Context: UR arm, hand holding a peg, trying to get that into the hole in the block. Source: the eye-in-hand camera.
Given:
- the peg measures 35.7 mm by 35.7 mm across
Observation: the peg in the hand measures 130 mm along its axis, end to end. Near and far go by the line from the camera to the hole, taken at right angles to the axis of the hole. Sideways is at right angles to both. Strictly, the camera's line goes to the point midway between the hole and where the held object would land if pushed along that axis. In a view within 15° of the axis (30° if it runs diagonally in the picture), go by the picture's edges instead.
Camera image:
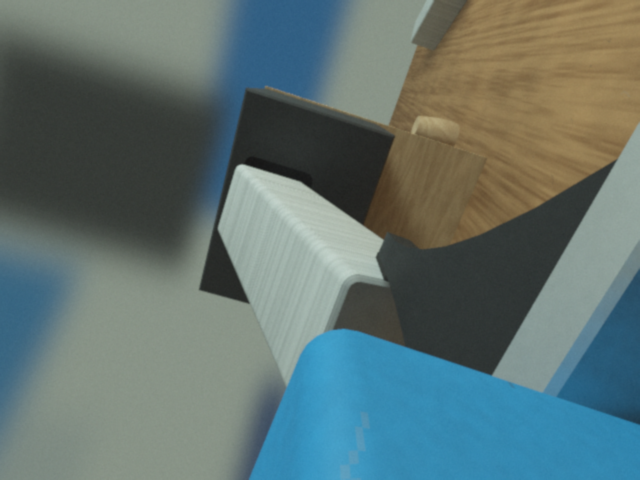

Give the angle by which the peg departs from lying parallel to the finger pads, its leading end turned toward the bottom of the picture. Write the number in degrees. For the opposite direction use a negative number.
4

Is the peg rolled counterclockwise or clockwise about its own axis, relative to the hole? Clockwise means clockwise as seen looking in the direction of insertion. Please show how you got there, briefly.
Across its leading end, its midline runs from (251, 237) to (271, 175)
Matched to the hole, that would run from (253, 238) to (269, 174)
So it's rolled about 3° clockwise
Answer: Clockwise

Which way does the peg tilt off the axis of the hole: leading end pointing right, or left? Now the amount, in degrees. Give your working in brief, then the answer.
Leading end at (261, 207)
50 mm back along its center line: (289, 240)
If it were straight, that would be at (242, 240)
The difference has a component of 41.5 px right
At about 2.57 px/mm, that's 41.5 / 2.57 = 16.1 mm
Its rear end leans asin(16.1 / 50) = 19° that way, so its leading end points left
Answer: 19 deg left
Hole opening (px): (271, 197)
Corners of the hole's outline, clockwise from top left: (246, 154), (314, 175), (295, 238), (230, 219)
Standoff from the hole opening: 23.3 mm
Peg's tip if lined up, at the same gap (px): (266, 208)
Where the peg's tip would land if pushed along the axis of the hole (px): (266, 196)
